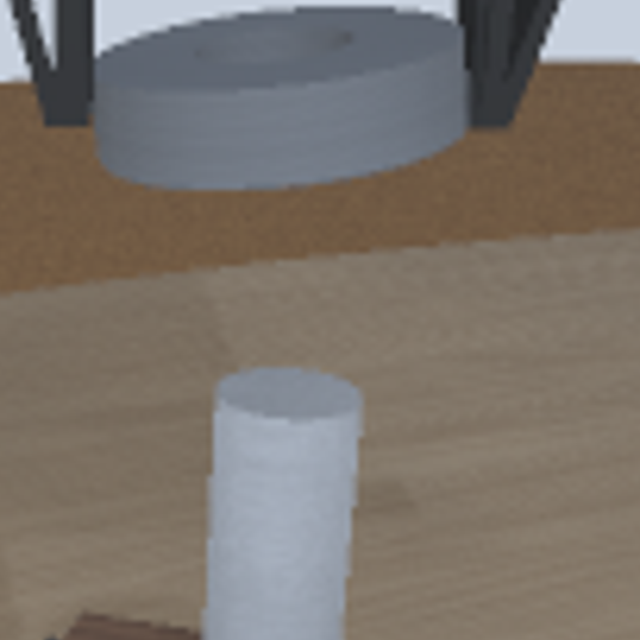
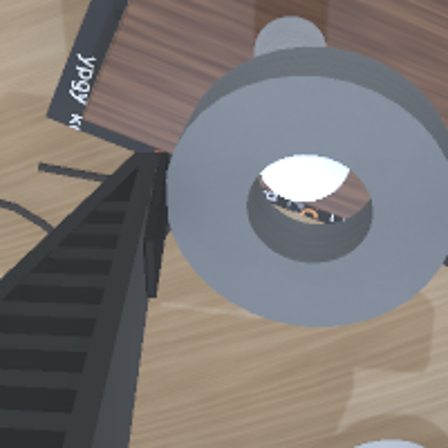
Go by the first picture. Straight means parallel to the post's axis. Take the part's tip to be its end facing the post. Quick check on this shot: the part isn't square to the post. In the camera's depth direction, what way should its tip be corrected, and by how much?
Toward the camera, 3.4°
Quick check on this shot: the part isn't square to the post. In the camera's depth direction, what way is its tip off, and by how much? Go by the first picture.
Away from the camera, 3.4°
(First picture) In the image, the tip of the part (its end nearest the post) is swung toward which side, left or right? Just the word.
right
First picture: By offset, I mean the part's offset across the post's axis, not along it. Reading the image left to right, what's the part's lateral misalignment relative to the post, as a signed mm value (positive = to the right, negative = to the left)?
-2.2 mm
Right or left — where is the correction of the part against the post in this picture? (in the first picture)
Right
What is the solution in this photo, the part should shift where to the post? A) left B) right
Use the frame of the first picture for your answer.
B
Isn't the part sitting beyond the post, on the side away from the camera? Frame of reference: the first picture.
Yes
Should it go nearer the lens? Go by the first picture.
Yes
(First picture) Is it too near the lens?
No
